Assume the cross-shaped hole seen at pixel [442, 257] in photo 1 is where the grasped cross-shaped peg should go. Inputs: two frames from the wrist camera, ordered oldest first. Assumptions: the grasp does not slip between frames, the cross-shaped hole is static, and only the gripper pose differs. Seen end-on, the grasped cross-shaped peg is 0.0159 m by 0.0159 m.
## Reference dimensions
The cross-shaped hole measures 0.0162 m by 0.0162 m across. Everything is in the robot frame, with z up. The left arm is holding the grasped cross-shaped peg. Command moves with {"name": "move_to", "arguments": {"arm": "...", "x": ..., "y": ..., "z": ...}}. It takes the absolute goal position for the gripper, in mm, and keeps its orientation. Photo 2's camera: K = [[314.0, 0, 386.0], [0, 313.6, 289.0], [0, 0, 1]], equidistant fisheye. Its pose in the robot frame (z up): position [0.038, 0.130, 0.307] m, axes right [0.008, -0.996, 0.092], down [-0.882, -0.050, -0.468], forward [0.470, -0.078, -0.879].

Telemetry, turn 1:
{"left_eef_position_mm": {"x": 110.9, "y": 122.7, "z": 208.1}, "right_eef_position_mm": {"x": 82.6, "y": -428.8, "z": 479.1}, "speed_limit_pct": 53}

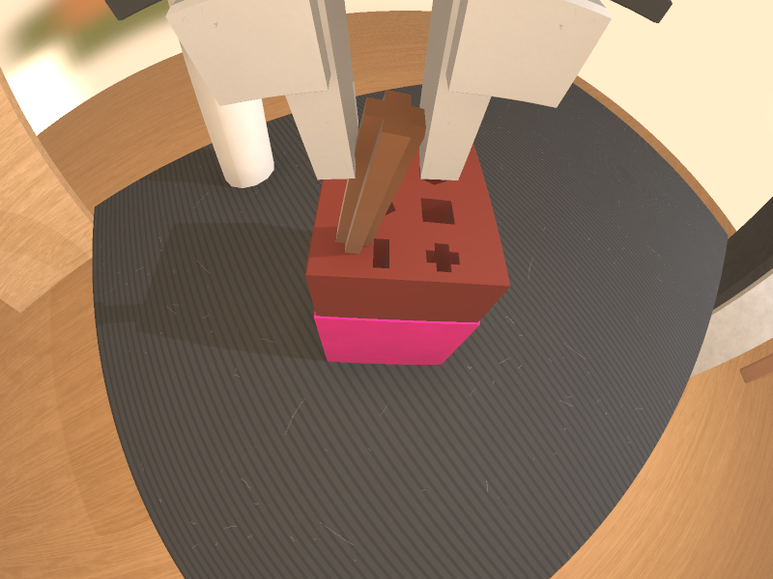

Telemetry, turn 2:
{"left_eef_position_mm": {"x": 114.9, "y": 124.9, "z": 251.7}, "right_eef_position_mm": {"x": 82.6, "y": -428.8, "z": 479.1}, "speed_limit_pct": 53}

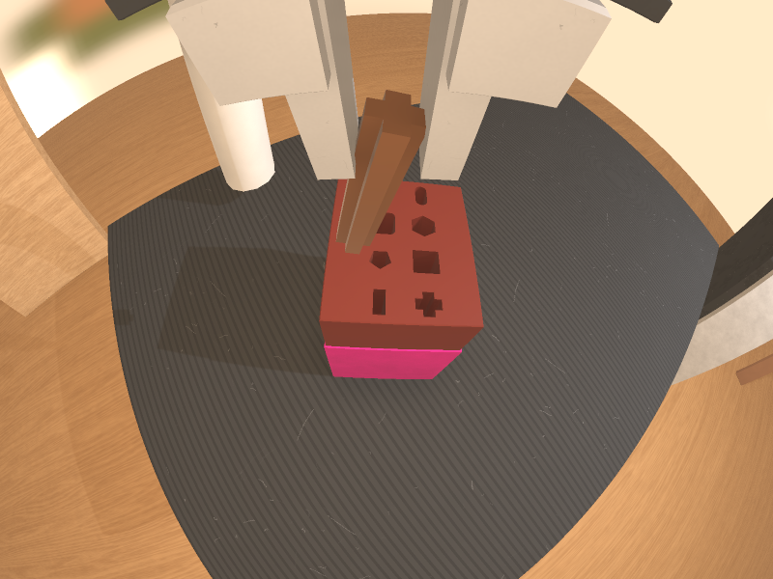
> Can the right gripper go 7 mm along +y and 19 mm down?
{"name": "move_to", "arguments": {"arm": "right", "x": 82.6, "y": -421.8, "z": 460.1}}
